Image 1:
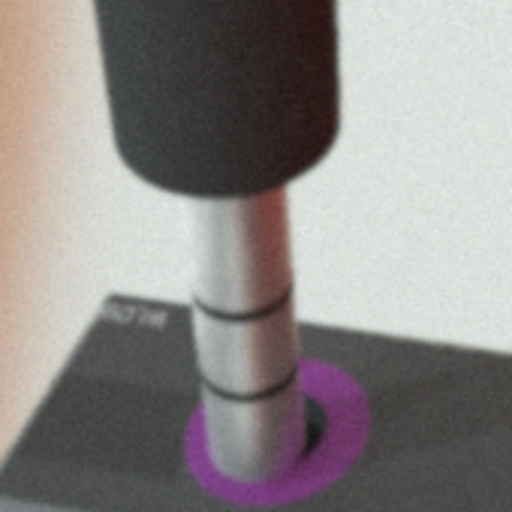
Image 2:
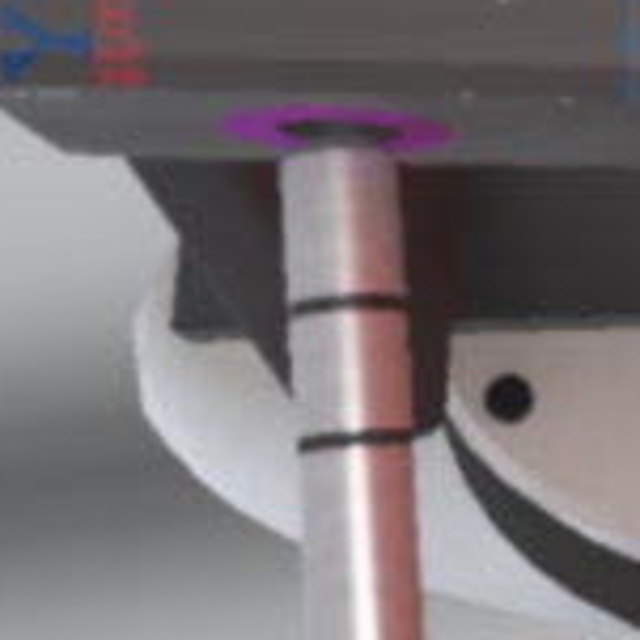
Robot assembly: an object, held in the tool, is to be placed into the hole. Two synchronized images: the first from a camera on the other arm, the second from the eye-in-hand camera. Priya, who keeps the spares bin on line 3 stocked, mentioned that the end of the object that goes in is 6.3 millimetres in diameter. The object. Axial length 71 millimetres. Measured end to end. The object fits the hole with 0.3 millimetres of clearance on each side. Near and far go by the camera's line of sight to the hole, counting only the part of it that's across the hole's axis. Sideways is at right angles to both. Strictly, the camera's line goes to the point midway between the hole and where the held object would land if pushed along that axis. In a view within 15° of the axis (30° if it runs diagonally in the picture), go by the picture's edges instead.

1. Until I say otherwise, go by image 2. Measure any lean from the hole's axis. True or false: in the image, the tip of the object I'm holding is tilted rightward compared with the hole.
False
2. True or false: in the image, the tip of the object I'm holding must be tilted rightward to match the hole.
True
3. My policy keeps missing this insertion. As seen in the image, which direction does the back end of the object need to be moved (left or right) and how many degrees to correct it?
Left, 6 degrees
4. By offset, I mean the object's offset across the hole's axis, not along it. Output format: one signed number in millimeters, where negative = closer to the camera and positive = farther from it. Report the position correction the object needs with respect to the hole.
-2.4
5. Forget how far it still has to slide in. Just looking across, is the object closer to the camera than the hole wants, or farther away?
farther away
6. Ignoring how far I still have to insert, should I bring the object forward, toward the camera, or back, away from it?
I should bring it forward.
